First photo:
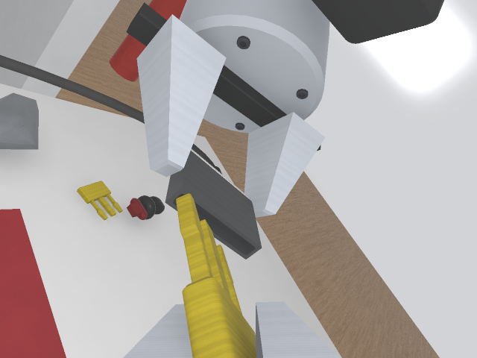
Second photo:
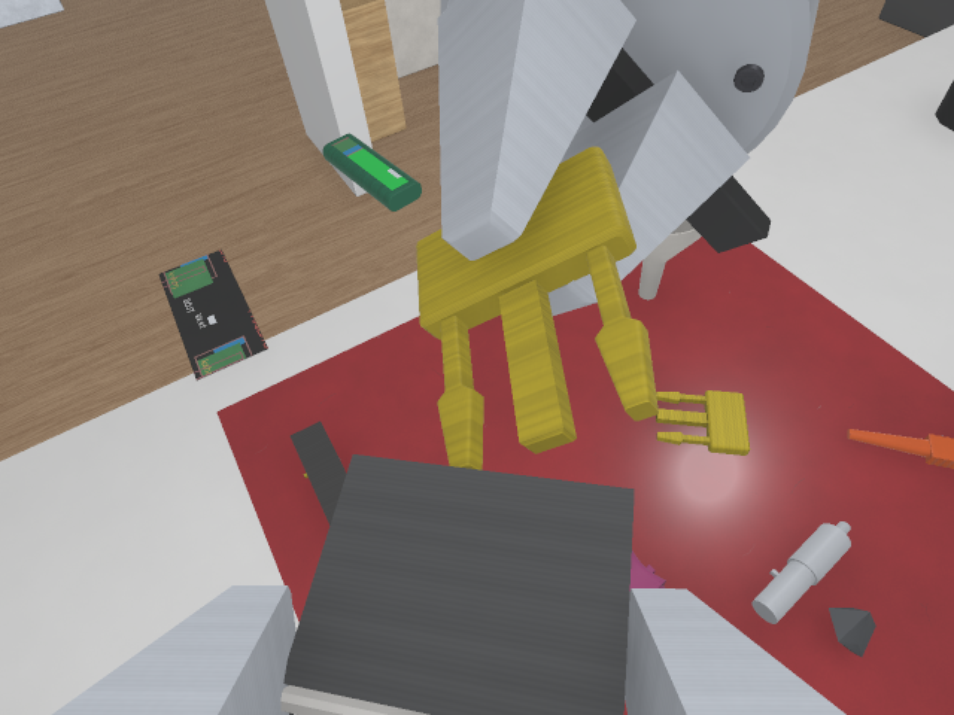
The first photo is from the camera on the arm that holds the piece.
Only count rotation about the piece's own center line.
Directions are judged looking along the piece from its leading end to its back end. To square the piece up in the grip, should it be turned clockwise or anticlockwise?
anticlockwise
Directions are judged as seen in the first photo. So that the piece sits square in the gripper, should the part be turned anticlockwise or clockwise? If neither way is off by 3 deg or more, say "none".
clockwise
